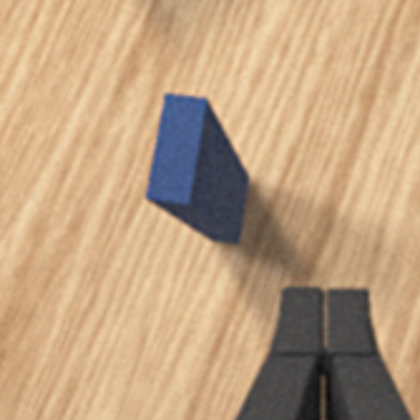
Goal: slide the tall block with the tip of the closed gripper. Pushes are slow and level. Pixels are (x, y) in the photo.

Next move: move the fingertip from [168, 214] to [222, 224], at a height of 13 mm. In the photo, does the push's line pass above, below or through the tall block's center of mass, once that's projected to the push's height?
Below it

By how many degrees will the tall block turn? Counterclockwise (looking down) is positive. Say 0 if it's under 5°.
45
